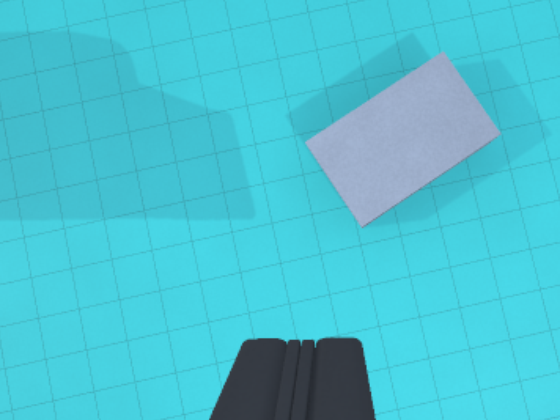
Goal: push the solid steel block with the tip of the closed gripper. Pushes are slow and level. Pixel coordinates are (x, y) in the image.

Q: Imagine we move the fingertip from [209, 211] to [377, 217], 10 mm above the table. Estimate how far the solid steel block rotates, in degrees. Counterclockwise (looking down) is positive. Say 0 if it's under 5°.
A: 29
